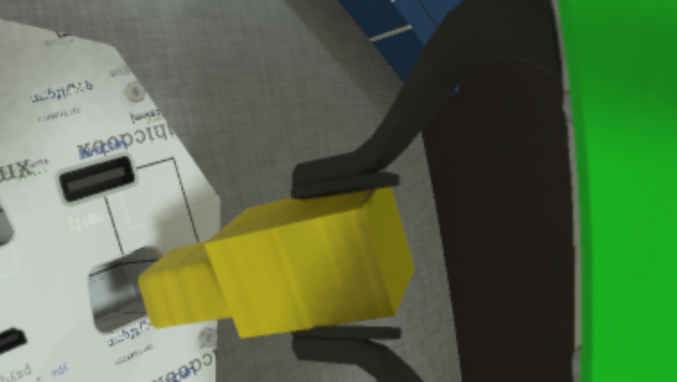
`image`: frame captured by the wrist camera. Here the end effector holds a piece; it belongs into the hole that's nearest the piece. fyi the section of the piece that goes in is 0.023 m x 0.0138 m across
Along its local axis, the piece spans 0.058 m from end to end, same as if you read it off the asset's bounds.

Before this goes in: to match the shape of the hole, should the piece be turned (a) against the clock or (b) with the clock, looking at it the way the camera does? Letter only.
b

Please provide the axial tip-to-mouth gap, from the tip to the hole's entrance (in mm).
9.6

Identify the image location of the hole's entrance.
(132, 288)

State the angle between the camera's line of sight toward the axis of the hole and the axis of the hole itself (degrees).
30

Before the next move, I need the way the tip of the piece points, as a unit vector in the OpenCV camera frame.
[-0.85, 0.15, 0.51]

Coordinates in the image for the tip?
(165, 286)

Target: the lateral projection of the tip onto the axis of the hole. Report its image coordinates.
(151, 287)

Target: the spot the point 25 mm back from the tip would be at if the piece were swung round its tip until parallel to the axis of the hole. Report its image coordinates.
(227, 283)

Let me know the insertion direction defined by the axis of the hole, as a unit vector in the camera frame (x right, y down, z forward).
[-0.63, 0.00, 0.78]

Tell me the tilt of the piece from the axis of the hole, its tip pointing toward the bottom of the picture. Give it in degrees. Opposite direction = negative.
7

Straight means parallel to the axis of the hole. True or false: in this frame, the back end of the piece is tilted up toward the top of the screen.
True

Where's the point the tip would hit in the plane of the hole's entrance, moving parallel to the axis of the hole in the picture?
(145, 286)

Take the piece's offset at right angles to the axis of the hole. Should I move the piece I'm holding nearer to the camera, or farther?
I should move it nearer.

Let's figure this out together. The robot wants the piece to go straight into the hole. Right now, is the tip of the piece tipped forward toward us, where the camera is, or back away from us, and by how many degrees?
Forward toward us, 21 degrees.

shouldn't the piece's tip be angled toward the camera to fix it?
no
